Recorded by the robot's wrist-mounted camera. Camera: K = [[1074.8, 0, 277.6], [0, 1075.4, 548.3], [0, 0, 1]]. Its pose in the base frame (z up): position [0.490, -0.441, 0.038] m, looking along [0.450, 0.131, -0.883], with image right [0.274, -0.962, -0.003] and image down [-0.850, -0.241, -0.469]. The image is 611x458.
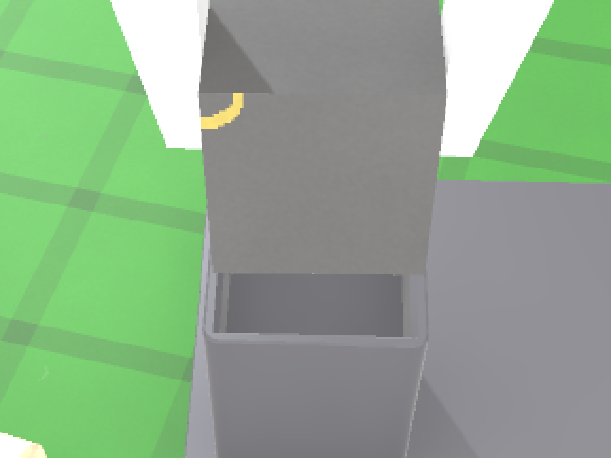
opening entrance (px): [317, 257]
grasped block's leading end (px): [319, 205]
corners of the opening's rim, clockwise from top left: [229, 188], [407, 192], [412, 333], [219, 328]
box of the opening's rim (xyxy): [219, 188, 412, 333]
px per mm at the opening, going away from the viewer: 5.0
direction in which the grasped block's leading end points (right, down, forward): [0.02, 0.56, 0.83]
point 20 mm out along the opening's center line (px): [321, 153]
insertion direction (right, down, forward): [0.00, 0.47, 0.88]
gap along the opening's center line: 0.0180 m
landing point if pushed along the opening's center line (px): [315, 295]
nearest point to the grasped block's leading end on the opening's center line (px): [321, 165]
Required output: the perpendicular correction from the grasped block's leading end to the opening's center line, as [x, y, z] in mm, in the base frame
[7.3, 1.8, 0.0]
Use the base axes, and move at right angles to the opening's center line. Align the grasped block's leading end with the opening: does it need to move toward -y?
no
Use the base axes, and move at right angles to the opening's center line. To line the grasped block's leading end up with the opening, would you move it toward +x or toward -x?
+x
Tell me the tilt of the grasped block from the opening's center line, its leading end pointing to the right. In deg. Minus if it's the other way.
1
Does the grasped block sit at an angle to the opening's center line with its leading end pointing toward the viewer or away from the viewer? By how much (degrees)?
6° toward
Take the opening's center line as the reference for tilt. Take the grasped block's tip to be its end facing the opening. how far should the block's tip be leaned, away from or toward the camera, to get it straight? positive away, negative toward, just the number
+6°
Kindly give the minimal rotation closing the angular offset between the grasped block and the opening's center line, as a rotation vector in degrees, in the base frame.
[2, -6, 0]
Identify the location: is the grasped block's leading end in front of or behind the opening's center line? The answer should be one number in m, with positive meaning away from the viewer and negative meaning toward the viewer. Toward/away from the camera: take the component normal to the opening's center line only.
-0.0075
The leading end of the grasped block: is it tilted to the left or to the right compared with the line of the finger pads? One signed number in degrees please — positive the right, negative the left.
2
